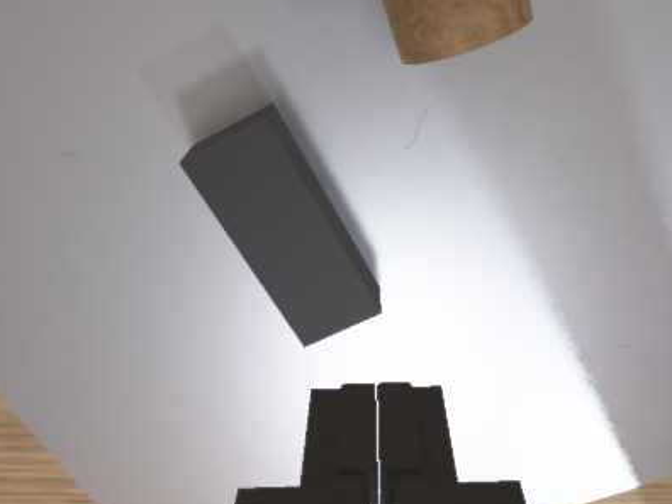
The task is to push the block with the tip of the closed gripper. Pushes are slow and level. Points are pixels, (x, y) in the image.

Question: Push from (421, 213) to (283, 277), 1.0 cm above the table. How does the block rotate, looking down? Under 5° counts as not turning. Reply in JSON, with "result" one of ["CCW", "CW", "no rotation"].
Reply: {"result": "CW"}
